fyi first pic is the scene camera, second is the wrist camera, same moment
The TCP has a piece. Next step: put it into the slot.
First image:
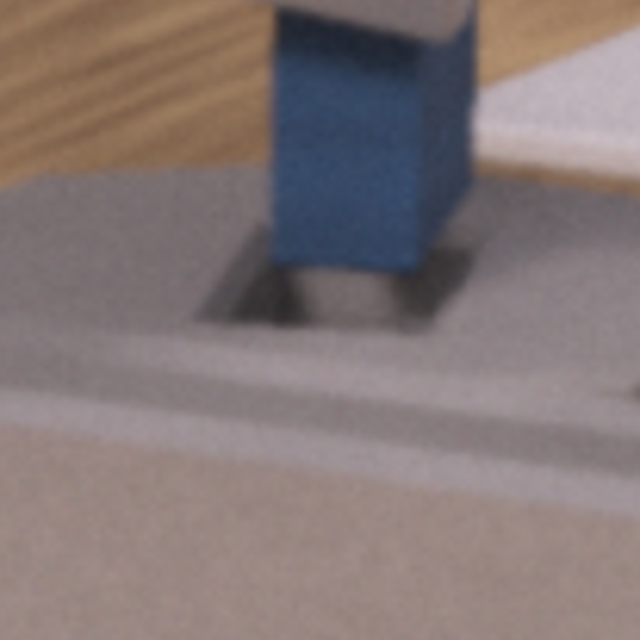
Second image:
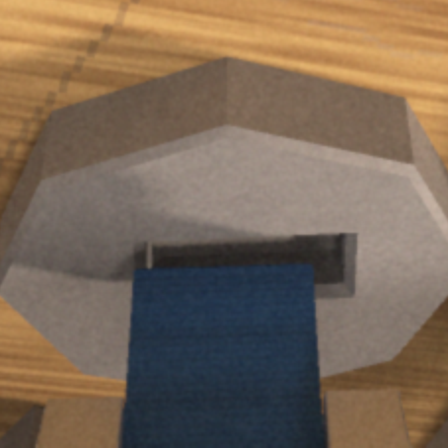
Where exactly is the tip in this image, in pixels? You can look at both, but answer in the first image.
(373,231)
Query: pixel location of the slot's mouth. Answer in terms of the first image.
(345,274)
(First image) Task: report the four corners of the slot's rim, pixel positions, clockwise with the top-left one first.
(277,222), (471,231), (418,329), (213,319)
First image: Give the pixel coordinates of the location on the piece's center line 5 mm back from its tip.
(375,128)
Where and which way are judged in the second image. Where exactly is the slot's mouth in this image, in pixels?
(246,270)
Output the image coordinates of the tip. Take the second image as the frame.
(223,282)
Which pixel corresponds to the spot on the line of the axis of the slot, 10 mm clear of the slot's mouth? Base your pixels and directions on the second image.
(247,381)
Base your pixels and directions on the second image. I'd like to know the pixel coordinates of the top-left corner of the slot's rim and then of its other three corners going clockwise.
(143,247), (347,238), (344,292), (150,301)
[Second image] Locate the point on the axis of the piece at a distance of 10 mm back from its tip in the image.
(223,396)
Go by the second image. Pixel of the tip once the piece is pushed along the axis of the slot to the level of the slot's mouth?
(223,266)
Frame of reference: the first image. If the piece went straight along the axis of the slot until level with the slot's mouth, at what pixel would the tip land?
(373,264)
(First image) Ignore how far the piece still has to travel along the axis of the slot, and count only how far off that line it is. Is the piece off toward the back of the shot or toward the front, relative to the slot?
Toward the back
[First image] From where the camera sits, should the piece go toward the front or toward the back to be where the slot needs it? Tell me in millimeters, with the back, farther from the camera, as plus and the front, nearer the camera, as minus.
-2 mm
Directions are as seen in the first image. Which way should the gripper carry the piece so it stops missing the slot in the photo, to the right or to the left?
It should carry it to the left.
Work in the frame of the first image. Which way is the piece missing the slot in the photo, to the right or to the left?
It's missing it to the right.
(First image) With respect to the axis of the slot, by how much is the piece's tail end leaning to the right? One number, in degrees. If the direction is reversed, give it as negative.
0
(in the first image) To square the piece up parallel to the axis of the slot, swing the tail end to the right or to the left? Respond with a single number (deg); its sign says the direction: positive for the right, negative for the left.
0
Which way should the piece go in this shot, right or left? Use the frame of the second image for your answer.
It should go right.
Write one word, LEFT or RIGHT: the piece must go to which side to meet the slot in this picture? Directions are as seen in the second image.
RIGHT
